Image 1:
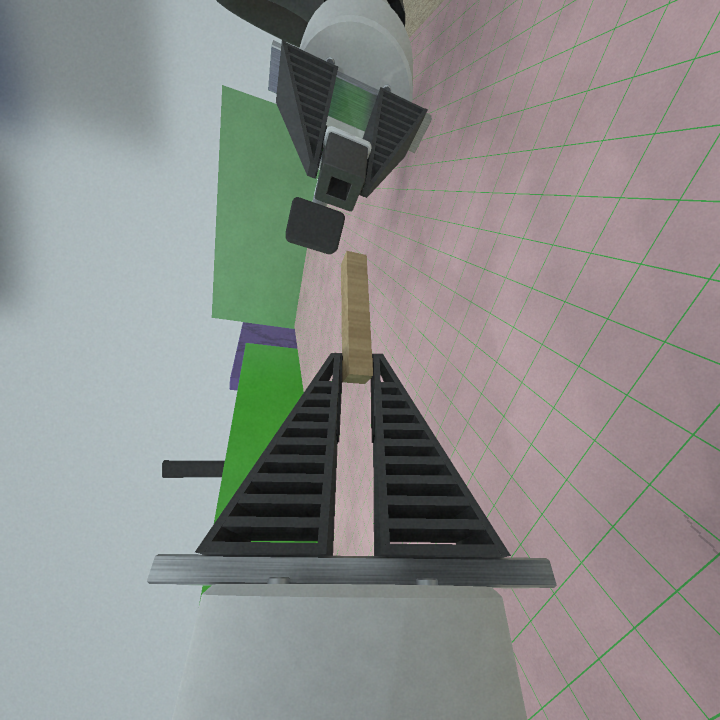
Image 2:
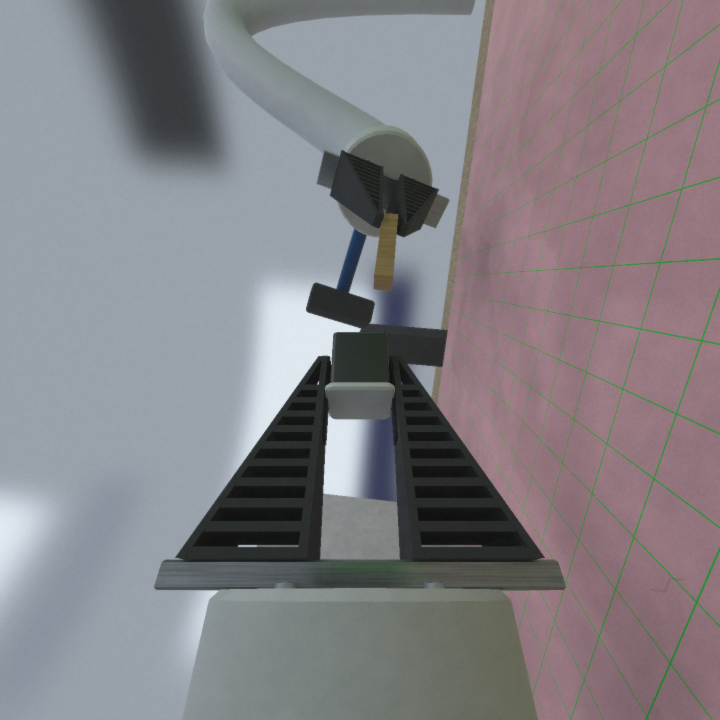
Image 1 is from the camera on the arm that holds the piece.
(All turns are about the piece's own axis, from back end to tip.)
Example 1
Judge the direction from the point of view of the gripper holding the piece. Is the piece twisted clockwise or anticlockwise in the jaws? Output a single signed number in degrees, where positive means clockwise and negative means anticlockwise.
18

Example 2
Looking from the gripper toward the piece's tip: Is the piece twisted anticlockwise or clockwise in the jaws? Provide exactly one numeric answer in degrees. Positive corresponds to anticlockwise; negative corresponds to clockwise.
-18

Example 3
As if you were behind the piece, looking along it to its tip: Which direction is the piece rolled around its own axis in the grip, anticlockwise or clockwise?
clockwise

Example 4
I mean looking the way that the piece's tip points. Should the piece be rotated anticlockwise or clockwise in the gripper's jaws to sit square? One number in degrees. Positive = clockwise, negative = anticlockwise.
-18
